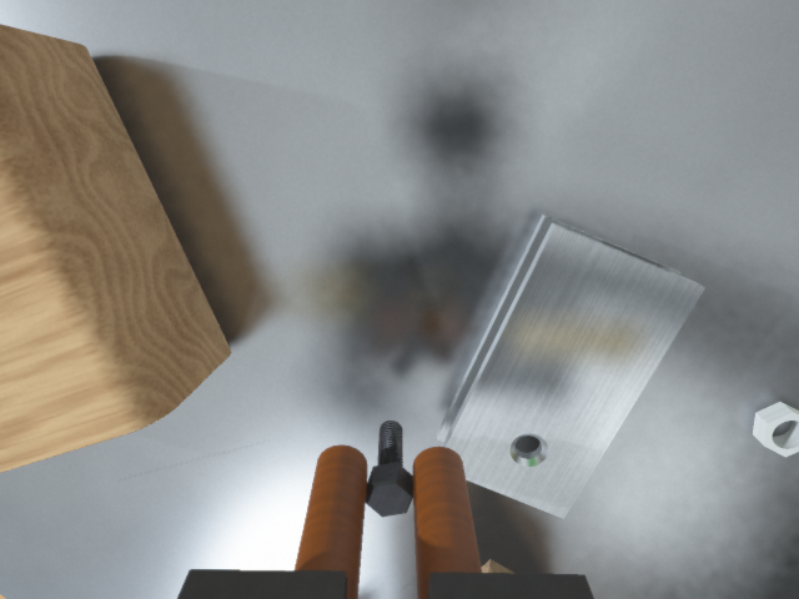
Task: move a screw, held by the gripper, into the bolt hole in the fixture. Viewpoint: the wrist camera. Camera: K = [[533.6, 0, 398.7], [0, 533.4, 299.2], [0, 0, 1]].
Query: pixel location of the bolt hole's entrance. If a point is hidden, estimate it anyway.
(529, 450)
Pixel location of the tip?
(390, 429)
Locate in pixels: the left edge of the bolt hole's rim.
(515, 450)
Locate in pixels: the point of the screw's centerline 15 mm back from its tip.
(389, 477)
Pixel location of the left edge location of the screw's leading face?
(379, 430)
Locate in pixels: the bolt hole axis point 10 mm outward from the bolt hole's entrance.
(536, 479)
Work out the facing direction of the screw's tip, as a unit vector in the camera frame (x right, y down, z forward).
[0.00, -0.37, 0.93]
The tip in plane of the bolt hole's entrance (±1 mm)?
Yes
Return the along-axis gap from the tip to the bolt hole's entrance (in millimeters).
0.4 mm
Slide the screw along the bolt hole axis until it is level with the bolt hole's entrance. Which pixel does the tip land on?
(391, 428)
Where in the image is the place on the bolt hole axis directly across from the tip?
(529, 451)
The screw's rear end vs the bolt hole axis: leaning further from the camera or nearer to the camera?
Further
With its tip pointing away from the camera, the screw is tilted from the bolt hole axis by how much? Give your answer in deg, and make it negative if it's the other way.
-5
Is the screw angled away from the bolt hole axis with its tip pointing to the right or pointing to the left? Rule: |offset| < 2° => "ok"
Left
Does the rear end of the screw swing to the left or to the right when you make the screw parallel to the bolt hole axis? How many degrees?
Left, 6°
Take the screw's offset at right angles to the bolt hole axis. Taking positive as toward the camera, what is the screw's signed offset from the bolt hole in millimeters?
+4.9 mm
